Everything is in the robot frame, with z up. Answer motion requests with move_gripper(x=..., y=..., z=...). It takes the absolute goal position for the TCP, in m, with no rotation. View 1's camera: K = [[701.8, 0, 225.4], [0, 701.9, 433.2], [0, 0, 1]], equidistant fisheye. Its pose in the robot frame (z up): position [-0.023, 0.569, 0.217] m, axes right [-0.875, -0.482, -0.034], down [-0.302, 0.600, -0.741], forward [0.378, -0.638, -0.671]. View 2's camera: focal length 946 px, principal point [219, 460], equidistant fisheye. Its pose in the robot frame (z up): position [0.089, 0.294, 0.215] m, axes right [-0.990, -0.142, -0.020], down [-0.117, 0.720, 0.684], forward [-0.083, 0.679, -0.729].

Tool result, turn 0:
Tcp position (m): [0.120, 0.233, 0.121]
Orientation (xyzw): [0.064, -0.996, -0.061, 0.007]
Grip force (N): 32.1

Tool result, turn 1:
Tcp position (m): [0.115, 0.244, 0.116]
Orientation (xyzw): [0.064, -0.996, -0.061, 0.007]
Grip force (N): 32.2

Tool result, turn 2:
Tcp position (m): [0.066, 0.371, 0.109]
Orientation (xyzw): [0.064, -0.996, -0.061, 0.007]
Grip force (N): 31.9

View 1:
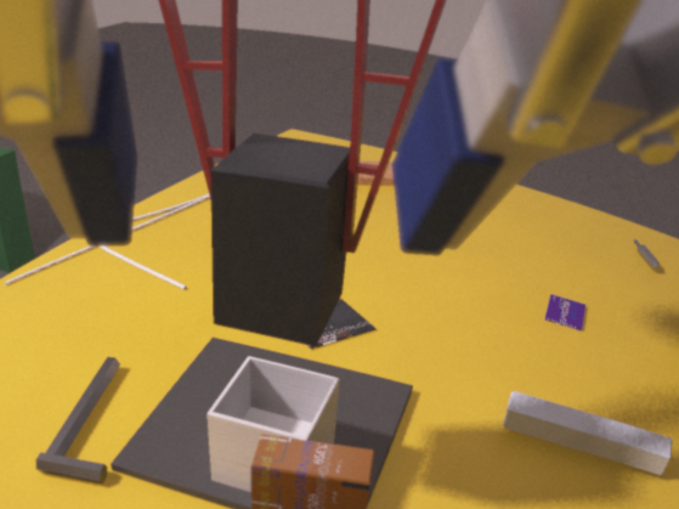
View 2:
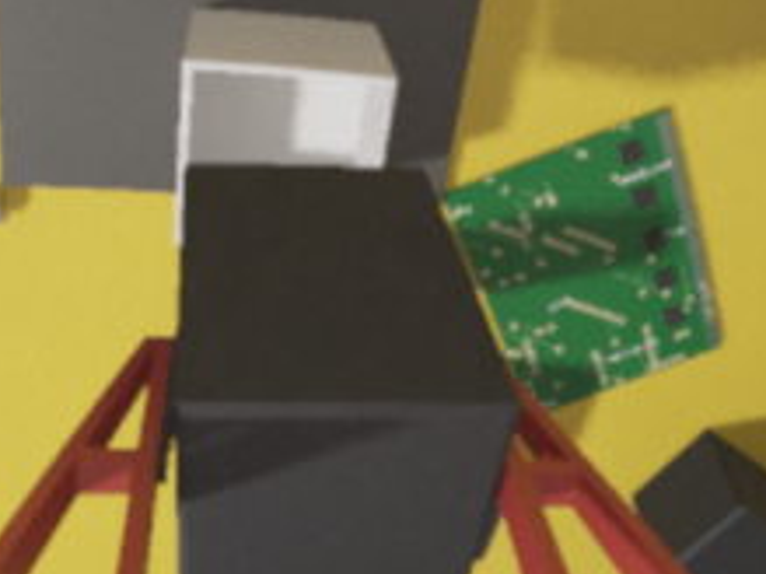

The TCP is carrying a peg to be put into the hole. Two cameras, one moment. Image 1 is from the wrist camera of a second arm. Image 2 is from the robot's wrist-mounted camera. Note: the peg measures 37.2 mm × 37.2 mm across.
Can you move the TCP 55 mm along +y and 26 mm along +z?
move_gripper(x=0.066, y=0.426, z=0.135)
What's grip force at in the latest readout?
31.9 N
